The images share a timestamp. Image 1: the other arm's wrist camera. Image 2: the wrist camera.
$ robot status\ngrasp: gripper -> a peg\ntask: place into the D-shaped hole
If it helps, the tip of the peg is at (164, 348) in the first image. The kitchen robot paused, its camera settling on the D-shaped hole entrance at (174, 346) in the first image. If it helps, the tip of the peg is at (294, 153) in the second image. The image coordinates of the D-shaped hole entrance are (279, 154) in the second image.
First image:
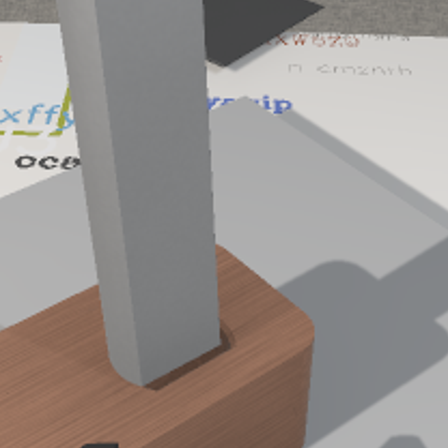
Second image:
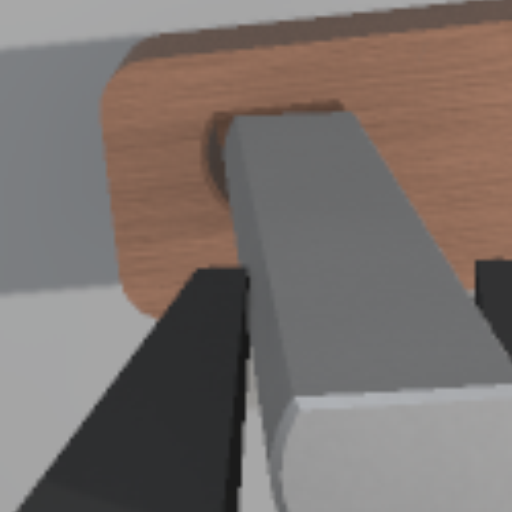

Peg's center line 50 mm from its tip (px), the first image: (136, 65)
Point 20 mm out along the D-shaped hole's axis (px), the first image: (172, 244)
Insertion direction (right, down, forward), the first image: [-0.03, 0.79, 0.61]
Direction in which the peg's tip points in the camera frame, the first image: [0.01, 0.77, 0.64]
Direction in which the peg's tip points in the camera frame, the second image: [-0.02, -0.04, 1.00]
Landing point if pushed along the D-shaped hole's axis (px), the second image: (294, 152)
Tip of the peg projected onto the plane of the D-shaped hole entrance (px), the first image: (164, 351)
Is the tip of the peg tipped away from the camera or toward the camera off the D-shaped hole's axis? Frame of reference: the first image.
Away
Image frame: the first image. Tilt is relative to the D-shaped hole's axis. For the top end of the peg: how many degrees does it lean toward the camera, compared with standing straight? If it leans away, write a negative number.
+2°
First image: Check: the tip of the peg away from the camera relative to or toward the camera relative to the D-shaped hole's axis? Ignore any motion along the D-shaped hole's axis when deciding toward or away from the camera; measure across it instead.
Toward
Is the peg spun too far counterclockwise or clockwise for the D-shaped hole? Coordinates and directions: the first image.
Clockwise
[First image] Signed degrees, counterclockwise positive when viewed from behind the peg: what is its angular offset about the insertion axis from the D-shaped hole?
-4
